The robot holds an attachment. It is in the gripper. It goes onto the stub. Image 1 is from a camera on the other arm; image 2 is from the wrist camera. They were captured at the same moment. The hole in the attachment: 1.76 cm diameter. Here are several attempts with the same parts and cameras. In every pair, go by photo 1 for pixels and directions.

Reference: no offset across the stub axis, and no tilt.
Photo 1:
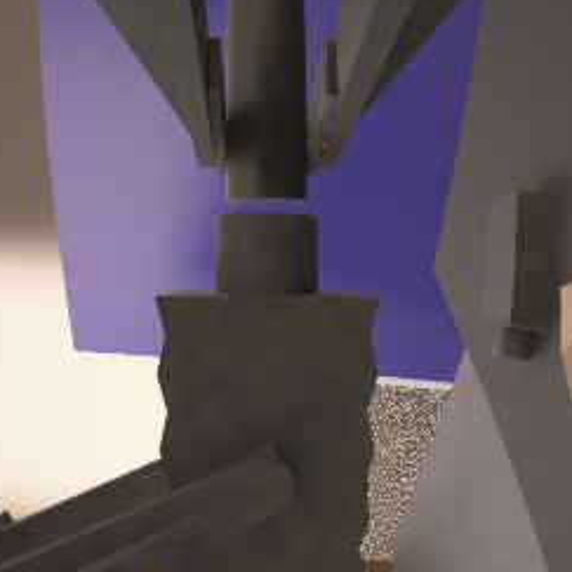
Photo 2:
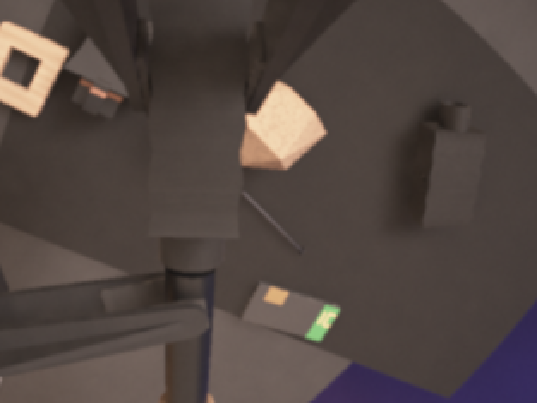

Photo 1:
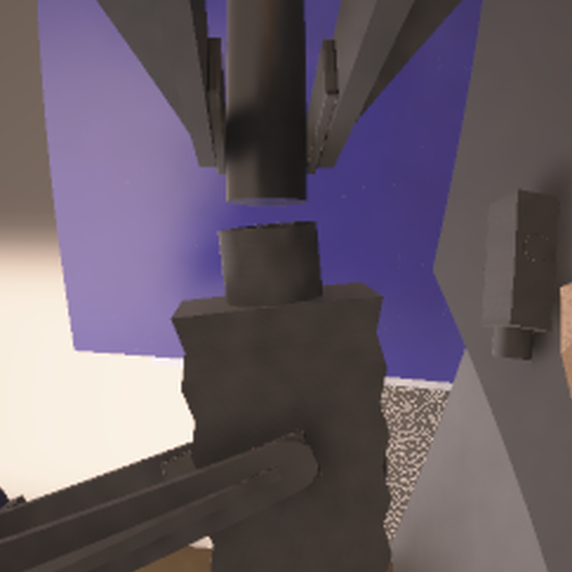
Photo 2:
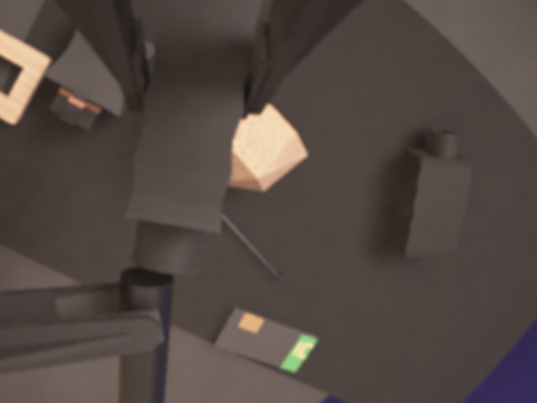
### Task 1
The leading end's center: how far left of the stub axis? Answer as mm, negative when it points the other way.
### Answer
-0.1
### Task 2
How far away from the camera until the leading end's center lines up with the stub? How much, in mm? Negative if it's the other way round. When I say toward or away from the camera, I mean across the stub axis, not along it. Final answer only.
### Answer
-5.3
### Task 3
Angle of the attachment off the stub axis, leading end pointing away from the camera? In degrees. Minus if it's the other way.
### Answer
-6
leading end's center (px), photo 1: [267, 225]
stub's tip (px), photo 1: [266, 202]
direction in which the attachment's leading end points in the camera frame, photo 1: [-0.11, -0.95, -0.31]

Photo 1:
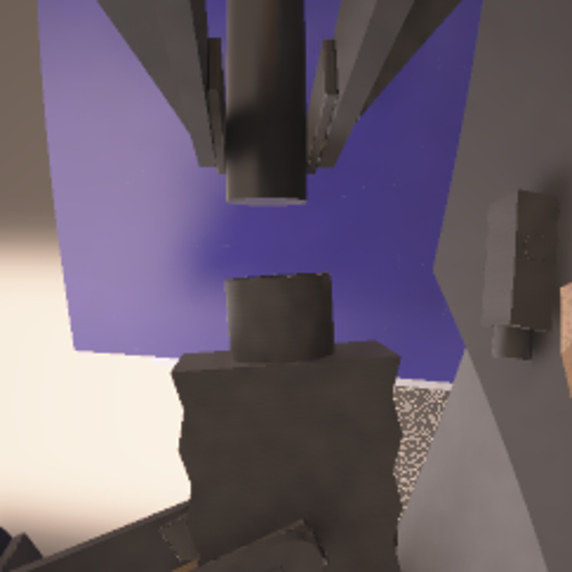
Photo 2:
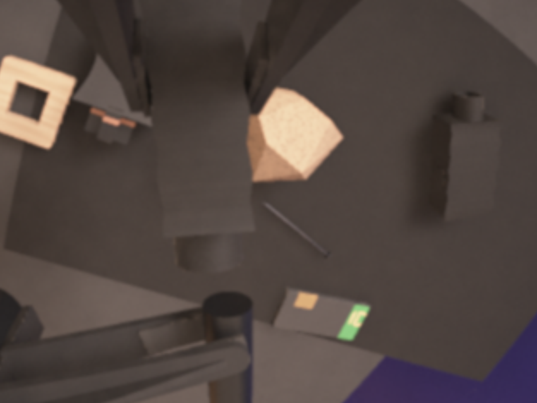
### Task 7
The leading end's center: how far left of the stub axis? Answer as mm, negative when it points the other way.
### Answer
-2.3
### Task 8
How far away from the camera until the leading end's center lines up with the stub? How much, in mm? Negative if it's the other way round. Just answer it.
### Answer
5.2
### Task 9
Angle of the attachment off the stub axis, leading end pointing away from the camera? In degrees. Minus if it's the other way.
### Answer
0
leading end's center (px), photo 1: [277, 275]
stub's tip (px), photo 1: [266, 202]
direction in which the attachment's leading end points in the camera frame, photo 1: [-0.07, -0.97, -0.22]

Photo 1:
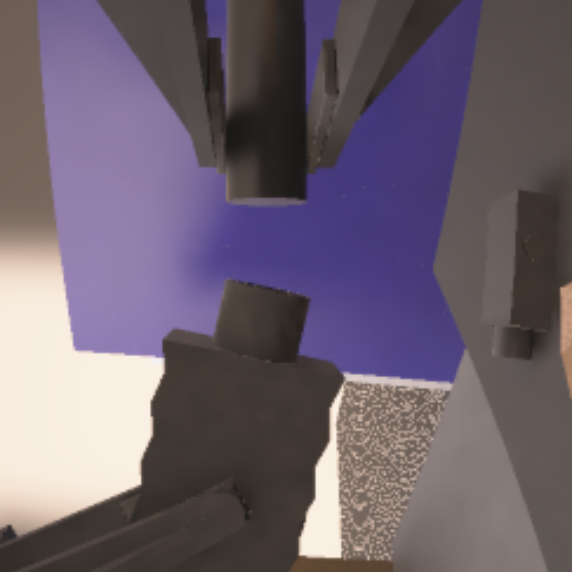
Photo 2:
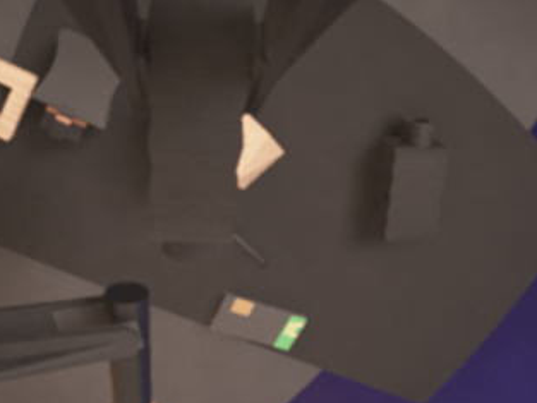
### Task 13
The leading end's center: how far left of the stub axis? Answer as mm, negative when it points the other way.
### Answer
-0.5
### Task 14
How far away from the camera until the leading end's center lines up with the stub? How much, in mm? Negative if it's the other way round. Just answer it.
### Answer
-23.1
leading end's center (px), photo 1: [268, 287]
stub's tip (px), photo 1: [266, 202]
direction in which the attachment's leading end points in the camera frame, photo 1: [0.21, -0.95, -0.22]
